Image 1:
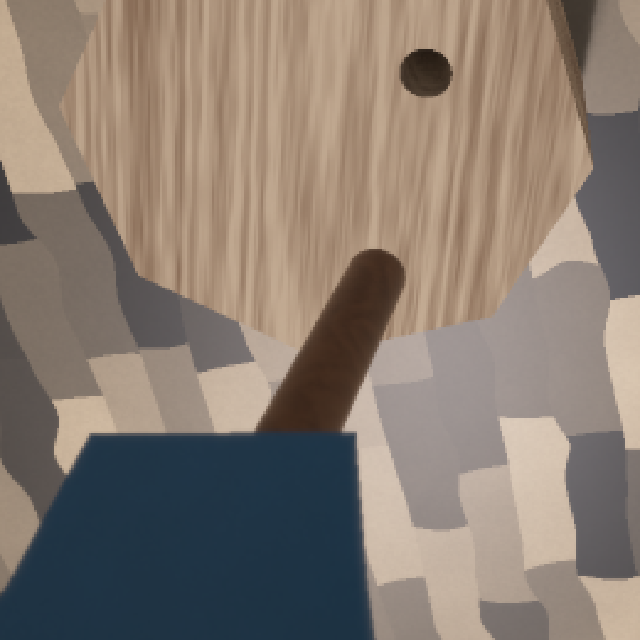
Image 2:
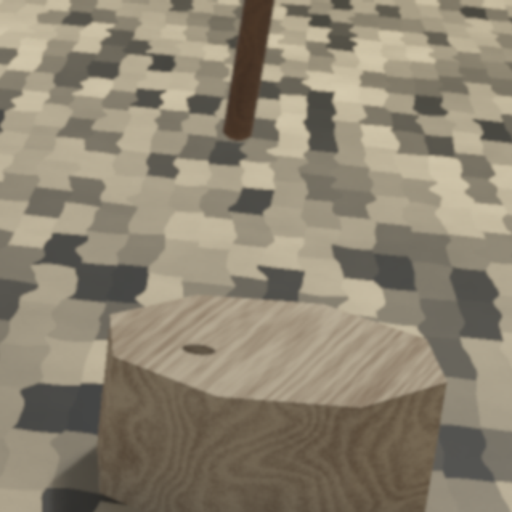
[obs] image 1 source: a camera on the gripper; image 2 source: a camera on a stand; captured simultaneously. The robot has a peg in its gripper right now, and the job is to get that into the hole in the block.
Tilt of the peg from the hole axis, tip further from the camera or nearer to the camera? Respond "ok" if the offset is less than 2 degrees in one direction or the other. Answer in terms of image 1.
Further
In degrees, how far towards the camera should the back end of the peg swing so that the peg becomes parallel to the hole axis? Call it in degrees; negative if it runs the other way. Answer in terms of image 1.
-10.2
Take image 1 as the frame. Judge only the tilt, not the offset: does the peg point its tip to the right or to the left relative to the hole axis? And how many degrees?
6.4 degrees right
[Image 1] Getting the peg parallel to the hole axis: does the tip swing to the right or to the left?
Left
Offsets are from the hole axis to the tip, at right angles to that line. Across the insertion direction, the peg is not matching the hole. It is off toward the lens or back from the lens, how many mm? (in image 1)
Back from the lens, 3 mm.
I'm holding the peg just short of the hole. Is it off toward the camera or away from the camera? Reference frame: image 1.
It's off away from the camera.
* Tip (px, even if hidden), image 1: [377, 273]
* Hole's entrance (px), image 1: [425, 73]
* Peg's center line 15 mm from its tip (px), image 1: [344, 341]
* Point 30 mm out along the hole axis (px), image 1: [406, 192]
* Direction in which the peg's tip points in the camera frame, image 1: [0.14, -0.25, 0.96]
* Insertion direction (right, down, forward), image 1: [0.06, -0.43, 0.90]
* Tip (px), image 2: [236, 136]
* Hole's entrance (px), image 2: [198, 349]
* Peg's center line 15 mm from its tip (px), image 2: [249, 59]
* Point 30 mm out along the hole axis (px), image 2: [217, 196]
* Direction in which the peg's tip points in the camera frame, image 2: [-0.07, 0.80, 0.59]
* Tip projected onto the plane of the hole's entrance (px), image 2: [211, 347]
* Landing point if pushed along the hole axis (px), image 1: [411, 93]
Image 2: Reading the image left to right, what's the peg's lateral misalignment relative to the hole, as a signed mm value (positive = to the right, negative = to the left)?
+2 mm
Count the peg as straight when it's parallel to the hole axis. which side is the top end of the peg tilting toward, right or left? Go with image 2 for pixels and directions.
right
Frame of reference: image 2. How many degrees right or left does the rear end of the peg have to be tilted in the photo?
2.4° left.
